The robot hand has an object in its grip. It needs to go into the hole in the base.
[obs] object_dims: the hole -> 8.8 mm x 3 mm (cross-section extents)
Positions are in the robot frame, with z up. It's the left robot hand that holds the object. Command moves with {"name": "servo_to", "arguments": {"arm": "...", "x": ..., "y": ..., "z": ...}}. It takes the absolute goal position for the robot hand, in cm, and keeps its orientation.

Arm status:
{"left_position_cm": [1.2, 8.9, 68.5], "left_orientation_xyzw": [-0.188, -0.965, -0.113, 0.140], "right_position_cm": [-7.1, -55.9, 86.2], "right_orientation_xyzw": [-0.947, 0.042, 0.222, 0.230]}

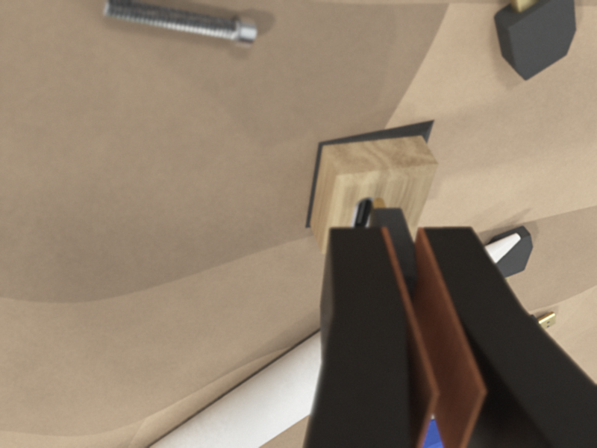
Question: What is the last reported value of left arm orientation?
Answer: [-0.188, -0.965, -0.113, 0.140]

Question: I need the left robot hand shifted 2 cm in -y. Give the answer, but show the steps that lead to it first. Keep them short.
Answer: Now at [1.2, 8.9, 68.5]
Move by [0.0, -2.0, 0.0]
x: 1.2 + 0.0 = 1.2
y: 8.9 - 2.0 = 6.9
z: 68.5 + 0.0 = 68.5
Final answer: {"name": "servo_to", "arguments": {"arm": "left", "x": 1.2, "y": 6.9, "z": 68.5}}
